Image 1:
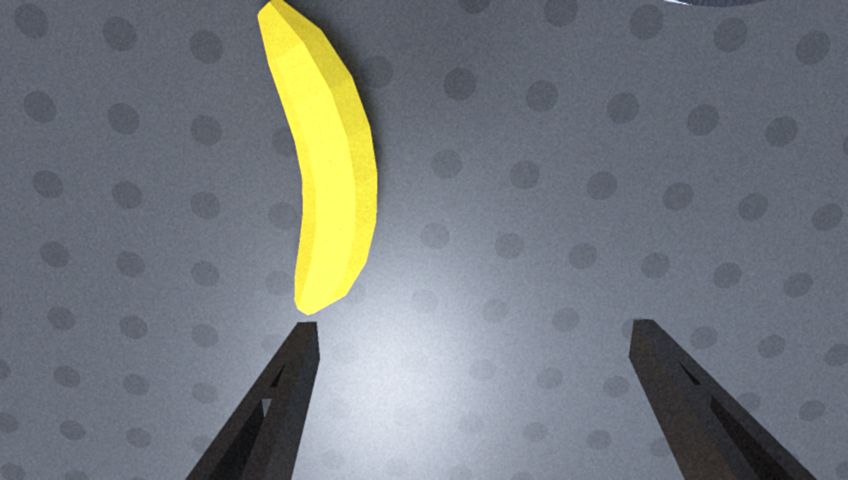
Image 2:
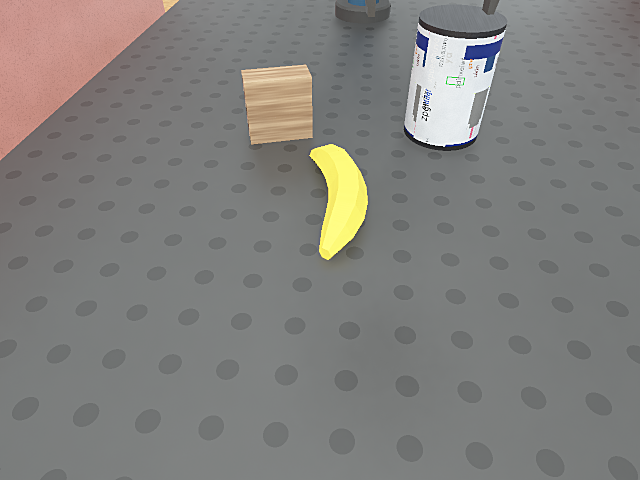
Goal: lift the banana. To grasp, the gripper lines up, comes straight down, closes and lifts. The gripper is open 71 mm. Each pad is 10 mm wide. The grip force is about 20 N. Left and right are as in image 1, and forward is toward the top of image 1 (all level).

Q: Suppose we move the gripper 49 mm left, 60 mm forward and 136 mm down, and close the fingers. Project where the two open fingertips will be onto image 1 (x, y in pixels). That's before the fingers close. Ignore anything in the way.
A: [235, 15] and [419, 12]

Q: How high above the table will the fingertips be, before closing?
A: 9 mm

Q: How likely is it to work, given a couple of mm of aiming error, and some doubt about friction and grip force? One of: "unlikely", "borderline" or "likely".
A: borderline

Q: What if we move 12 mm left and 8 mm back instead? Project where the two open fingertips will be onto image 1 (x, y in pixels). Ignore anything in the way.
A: [267, 370] and [573, 368]

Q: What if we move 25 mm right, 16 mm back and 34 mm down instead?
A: [428, 323] and [676, 322]

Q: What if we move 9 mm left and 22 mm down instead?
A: [297, 294] and [572, 292]

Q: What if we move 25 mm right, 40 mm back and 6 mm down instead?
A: [428, 460] and [701, 458]

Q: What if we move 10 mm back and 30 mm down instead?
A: [337, 311] and [595, 309]

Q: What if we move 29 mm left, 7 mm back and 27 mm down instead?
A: [229, 307] and [491, 305]

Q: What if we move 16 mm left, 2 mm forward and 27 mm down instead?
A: [271, 278] and [540, 276]
